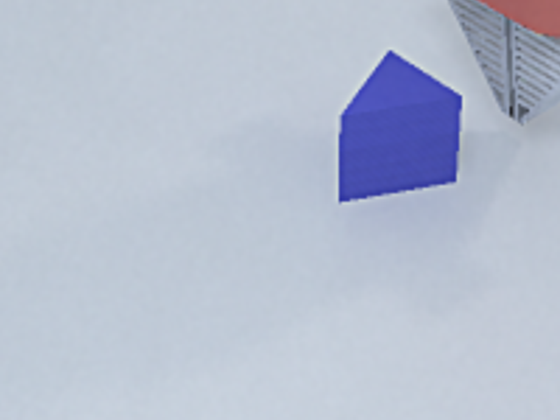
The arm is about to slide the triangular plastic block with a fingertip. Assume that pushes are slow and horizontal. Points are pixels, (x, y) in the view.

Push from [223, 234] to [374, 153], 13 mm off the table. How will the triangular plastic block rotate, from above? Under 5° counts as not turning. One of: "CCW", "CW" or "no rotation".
no rotation
